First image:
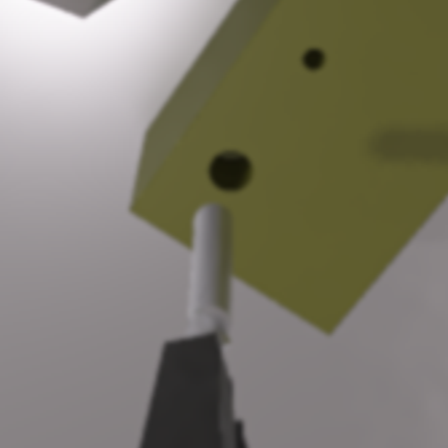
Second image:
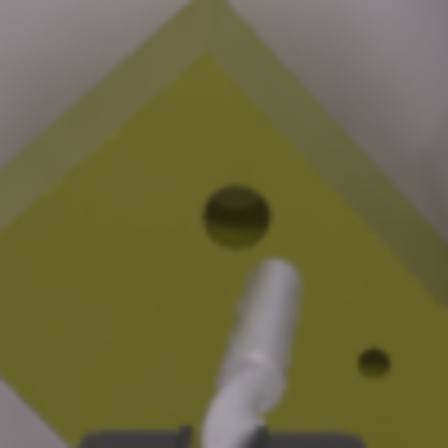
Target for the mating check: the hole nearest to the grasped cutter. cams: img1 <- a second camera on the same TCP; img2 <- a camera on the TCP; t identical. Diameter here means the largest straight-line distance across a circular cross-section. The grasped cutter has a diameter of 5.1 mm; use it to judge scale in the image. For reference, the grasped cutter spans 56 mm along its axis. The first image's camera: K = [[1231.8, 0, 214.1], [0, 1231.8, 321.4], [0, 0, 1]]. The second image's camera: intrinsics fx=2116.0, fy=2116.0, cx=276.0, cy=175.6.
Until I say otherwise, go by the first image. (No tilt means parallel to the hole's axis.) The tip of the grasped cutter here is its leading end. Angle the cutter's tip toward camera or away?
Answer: away
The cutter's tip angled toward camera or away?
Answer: toward
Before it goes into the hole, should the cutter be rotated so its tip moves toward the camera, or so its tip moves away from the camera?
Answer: It should be rotated so its tip moves away from the camera.
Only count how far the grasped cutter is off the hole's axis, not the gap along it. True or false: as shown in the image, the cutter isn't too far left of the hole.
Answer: False
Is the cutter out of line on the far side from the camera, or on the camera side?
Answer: On the camera side, 3 mm.
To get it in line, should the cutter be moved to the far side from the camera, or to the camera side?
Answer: To the far side from the camera, 3 mm.
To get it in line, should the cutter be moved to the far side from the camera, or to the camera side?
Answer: To the far side from the camera, 3 mm.
